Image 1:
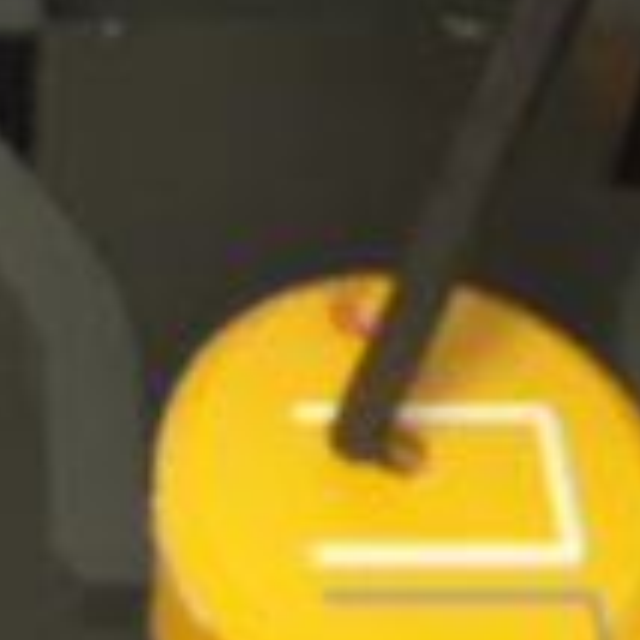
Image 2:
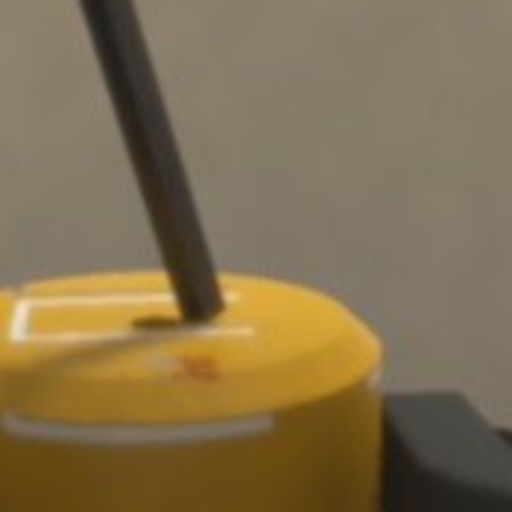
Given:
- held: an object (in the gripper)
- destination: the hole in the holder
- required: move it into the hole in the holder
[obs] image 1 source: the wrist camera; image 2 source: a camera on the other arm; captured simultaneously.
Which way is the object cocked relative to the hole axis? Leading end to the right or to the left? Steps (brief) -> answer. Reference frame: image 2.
Leading end at (203, 311)
20 mm back along its center line: (128, 72)
If it were straight, that would be at (198, 48)
The difference has a component of 69.8 px to the left
At about 13.99 px/mm, that's 69.8 / 13.99 = 5.0 mm
Its back end leans asin(5.0 / 20) = 14° that way, so its leading end points to the right
Answer: Right
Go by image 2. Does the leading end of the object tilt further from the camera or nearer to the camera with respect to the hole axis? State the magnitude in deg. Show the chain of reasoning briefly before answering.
If it were straight, the object would be seen about 75° from end-on
It's seen about 62° from end-on
Its back end leans 75 - 62 = 13° nearer to the camera, so its leading end points further from the camera
Answer: Further, 13°
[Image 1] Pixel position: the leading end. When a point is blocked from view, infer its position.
(350, 448)
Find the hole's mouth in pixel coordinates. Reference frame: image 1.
(400, 453)
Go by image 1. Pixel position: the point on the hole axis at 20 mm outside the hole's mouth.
(436, 278)
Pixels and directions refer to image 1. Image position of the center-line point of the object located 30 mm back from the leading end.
(504, 110)
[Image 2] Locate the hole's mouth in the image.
(156, 323)
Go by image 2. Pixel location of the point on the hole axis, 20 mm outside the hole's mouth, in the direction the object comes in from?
(149, 60)
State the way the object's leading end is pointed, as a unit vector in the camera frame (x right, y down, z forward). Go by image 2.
[0.30, 0.87, 0.39]
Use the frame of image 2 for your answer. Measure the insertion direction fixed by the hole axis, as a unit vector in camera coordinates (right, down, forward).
[0.04, 0.98, 0.20]
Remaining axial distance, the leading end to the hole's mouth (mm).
0.7 mm
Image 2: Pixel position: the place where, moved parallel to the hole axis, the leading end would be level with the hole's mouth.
(204, 321)
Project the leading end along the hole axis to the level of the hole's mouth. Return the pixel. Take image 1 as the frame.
(349, 454)
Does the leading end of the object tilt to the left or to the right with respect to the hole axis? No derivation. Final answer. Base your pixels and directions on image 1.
Left
